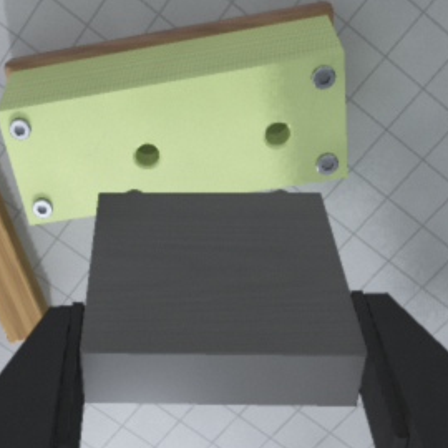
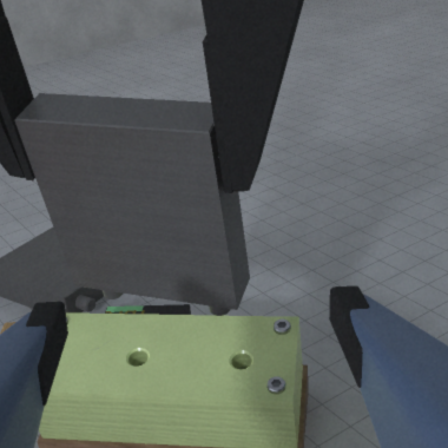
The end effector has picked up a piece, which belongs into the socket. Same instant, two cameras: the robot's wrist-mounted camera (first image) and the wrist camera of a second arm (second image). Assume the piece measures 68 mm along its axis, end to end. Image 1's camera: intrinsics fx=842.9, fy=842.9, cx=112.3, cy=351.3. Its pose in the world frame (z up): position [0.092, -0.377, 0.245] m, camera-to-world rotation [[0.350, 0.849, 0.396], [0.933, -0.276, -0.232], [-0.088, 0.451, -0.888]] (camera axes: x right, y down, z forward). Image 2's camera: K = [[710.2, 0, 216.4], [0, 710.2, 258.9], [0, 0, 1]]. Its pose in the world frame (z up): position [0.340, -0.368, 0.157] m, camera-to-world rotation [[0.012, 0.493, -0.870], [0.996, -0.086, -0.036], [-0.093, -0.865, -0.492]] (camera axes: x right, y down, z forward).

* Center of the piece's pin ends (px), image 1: [206, 199]
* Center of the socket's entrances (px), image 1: [211, 145]
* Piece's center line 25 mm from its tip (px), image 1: [210, 254]
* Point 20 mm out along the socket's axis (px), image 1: [215, 180]
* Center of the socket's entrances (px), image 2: [188, 358]
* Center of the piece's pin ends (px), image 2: [166, 301]
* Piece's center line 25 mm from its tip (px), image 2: [151, 241]
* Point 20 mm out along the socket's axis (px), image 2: [179, 318]
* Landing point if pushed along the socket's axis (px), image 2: [180, 359]
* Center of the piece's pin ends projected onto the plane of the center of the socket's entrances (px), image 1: [202, 148]

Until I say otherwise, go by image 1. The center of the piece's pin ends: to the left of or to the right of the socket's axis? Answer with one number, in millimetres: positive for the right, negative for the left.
-2.7

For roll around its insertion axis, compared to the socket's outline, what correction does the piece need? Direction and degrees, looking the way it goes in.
Counterclockwise 10°

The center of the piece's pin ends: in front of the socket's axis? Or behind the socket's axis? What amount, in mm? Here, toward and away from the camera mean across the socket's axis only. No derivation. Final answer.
0.5 mm behind

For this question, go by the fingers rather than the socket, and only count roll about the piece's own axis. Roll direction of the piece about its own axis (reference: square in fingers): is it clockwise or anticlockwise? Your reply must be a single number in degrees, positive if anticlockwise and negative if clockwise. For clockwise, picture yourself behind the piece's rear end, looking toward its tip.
-3
